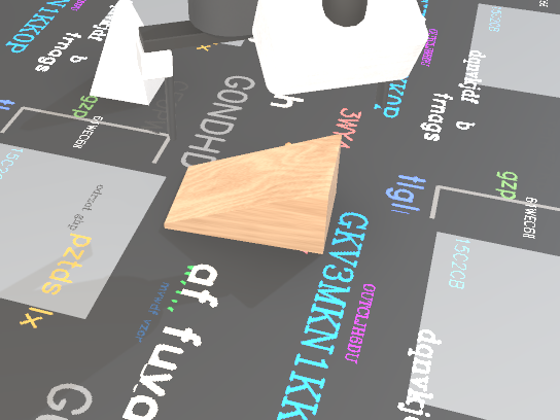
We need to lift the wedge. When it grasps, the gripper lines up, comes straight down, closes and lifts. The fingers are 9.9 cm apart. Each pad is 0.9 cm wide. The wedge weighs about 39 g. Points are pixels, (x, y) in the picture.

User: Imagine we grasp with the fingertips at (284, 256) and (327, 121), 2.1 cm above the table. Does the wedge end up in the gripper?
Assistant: Yes.
